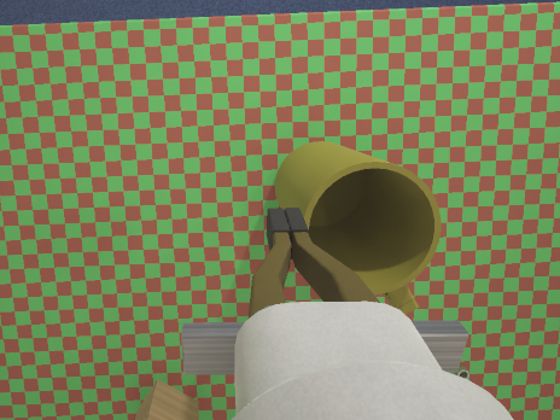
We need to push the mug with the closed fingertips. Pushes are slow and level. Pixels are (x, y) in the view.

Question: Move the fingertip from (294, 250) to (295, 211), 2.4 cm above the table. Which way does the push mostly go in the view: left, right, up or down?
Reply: up

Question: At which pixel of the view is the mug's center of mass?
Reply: (341, 208)

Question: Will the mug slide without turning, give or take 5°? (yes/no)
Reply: no
